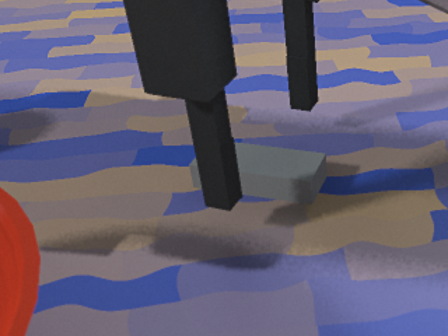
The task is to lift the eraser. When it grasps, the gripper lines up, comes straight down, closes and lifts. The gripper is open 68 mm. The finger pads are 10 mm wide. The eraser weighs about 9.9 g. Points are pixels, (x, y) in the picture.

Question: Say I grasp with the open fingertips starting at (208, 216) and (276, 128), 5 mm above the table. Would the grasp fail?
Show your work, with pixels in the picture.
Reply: Way in: clear.
The fingers overlap it by 6 mm from their tips.
Width at the pads: 20 mm
Once gripped, the pads press on it head-on.
Weight: about 9.9 g
Center of mass: (259, 170), 6 mm horizontally from the middle of where it's gripped
The pads can hold that.
Answer: No
